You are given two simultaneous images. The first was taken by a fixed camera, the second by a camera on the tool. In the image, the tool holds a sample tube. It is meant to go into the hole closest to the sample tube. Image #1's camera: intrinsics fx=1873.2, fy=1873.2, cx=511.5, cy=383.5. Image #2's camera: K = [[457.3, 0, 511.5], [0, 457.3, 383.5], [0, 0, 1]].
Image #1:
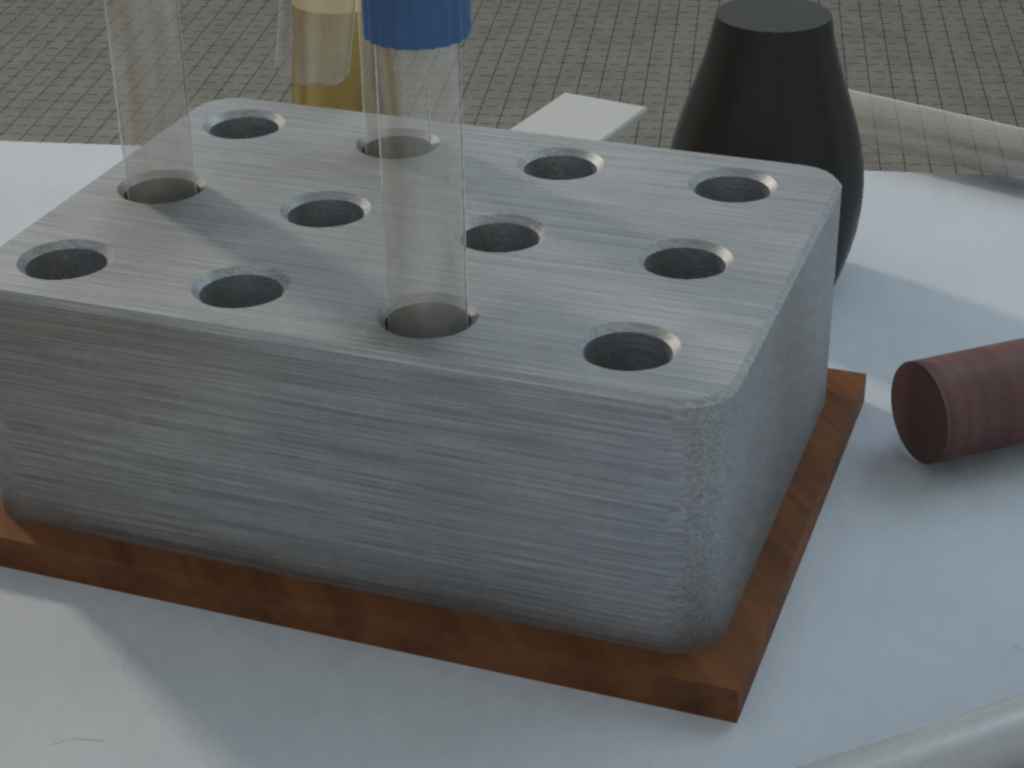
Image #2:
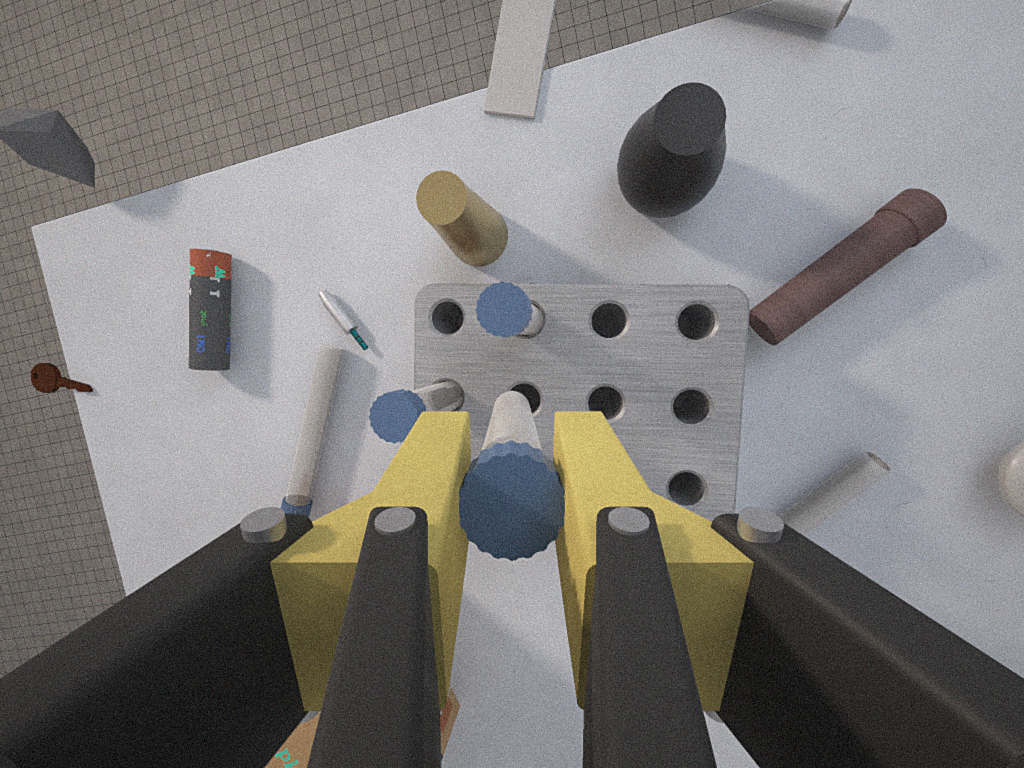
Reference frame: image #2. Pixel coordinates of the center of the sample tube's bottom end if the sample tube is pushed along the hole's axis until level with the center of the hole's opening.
(521, 399)
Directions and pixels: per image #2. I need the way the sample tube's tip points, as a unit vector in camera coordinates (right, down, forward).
[0.00, -0.09, 1.00]
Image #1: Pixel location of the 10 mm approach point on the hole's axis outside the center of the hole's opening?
(322, 160)
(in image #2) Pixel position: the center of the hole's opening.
(523, 400)
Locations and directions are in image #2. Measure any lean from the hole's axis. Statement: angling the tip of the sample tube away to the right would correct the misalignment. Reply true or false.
true
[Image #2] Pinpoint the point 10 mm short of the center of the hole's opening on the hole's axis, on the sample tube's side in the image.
(520, 403)
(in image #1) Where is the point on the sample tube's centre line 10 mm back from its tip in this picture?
(315, 22)
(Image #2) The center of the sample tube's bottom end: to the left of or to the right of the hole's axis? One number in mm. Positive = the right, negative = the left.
-1.1
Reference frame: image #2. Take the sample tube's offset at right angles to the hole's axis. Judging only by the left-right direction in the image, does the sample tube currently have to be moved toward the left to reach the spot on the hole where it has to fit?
No
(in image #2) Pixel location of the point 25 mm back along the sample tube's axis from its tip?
(511, 419)
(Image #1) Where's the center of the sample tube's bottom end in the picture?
(311, 72)
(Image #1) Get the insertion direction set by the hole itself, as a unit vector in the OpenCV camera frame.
[0.01, 0.87, 0.48]
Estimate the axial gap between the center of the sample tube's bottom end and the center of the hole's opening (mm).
27.4
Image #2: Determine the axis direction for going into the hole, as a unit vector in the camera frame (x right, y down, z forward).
[0.15, -0.09, 0.98]
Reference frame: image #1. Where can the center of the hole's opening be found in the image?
(325, 208)
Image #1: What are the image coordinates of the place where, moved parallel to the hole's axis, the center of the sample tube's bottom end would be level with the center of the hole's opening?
(321, 207)
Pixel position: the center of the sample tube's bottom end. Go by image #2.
(511, 408)
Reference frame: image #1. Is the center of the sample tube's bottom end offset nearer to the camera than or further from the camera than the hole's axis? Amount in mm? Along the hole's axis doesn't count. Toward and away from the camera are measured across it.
0.6 mm further
